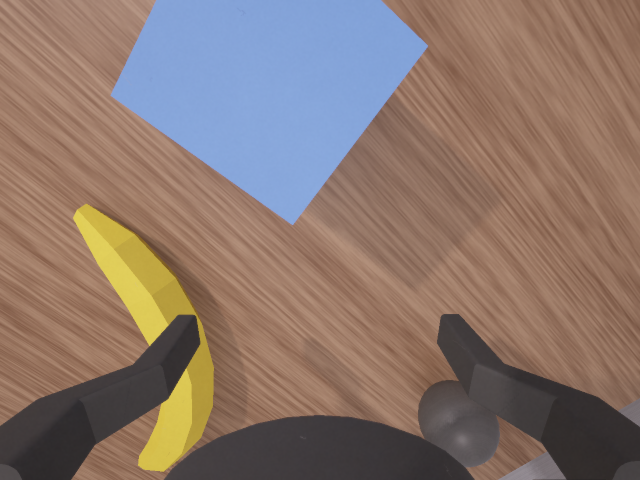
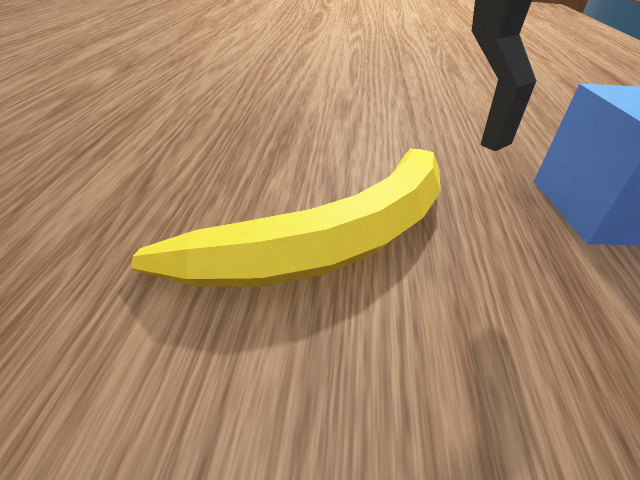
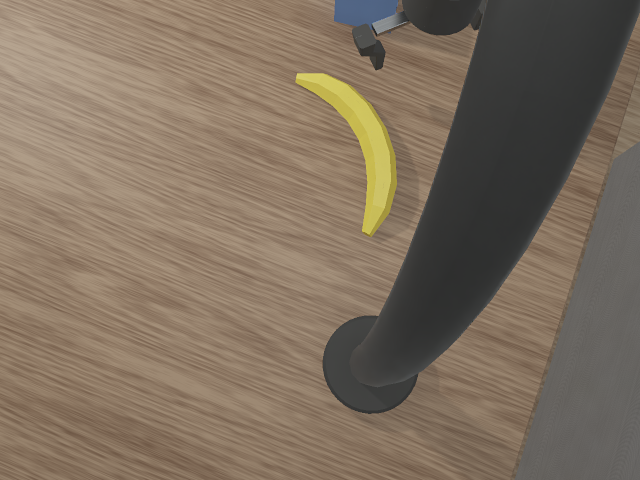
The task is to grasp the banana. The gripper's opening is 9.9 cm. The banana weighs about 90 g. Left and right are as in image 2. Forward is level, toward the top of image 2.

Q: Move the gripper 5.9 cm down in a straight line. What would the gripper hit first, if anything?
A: The table
